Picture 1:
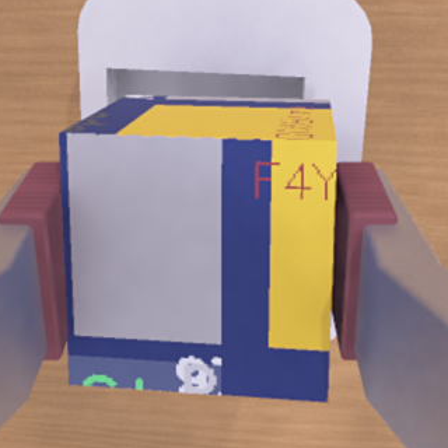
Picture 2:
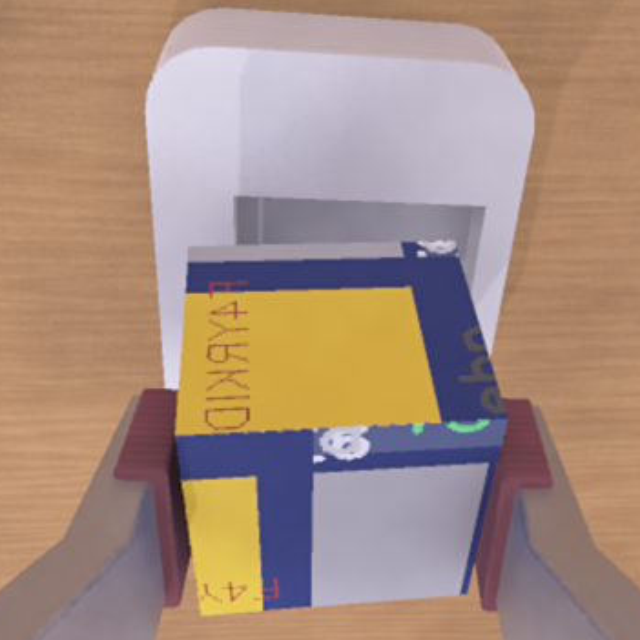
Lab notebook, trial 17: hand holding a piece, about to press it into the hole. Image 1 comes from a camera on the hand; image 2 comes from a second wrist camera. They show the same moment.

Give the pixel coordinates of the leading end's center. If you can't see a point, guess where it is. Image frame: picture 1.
(226,195)
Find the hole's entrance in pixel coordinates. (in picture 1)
(203,166)
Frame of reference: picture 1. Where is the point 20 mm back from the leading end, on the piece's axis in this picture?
(212,229)
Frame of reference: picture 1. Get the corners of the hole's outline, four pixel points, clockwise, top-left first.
(106,67), (305,77), (294,257), (110,246)
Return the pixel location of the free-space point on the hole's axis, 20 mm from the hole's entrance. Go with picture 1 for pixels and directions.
(191,204)
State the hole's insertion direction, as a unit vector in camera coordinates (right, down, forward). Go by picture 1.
[0.06, -0.29, 0.96]
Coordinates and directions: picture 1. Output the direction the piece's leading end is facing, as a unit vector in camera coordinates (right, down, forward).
[0.11, -0.17, 0.98]
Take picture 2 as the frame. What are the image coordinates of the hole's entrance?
(353,306)
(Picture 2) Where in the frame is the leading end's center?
(322,340)
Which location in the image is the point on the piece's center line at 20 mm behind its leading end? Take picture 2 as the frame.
(331,430)
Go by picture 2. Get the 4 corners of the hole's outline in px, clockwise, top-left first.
(233,195), (486,206), (453,397), (236,395)
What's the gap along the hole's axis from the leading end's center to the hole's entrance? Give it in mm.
12 mm
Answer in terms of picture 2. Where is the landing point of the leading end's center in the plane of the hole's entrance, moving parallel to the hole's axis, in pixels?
(320,299)
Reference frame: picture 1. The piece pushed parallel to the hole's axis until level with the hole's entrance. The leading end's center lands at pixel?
(230,172)
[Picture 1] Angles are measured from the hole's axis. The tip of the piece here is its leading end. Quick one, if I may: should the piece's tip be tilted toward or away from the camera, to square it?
Toward
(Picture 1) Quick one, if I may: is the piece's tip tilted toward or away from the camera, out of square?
Away
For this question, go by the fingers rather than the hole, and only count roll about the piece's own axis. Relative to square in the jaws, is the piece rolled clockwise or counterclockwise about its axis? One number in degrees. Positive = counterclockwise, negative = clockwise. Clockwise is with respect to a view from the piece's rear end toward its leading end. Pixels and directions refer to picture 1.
-0.4
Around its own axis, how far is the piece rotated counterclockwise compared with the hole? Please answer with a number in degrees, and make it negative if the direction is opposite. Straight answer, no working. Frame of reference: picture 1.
2.0
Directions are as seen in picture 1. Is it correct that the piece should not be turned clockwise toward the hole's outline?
No
